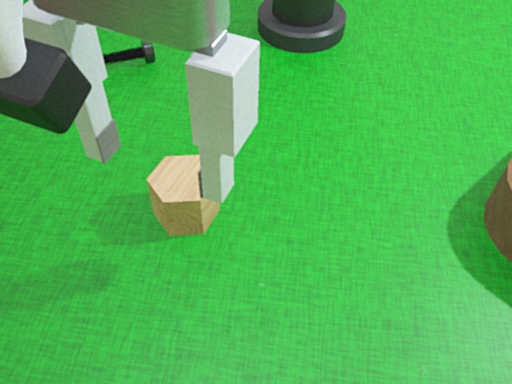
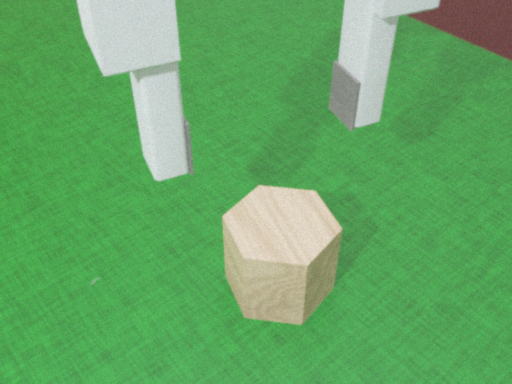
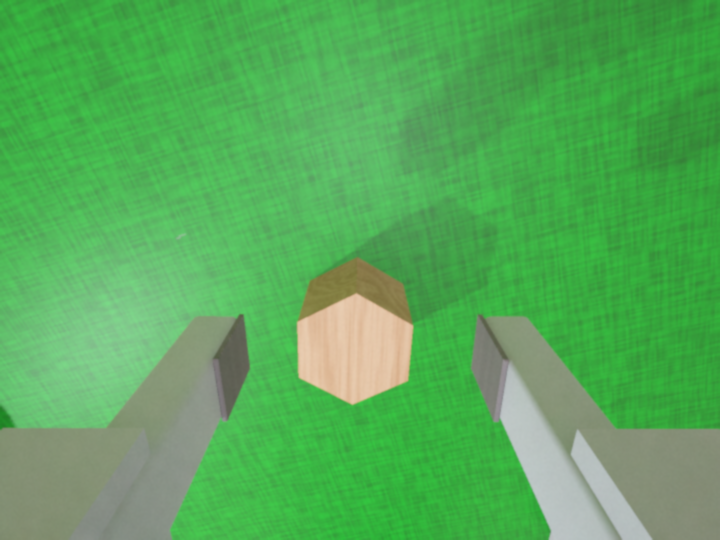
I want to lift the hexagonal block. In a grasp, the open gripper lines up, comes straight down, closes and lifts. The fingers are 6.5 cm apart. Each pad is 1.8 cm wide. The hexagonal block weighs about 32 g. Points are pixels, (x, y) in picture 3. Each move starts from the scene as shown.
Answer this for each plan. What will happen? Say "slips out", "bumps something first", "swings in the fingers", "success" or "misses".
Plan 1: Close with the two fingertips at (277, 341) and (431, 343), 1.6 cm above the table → success
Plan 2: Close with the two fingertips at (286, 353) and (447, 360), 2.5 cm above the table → success
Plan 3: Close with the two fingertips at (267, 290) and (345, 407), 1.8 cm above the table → slips out
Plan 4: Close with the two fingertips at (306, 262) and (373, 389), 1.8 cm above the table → success
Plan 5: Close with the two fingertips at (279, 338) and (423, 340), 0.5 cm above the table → success
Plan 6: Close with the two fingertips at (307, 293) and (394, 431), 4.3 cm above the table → misses
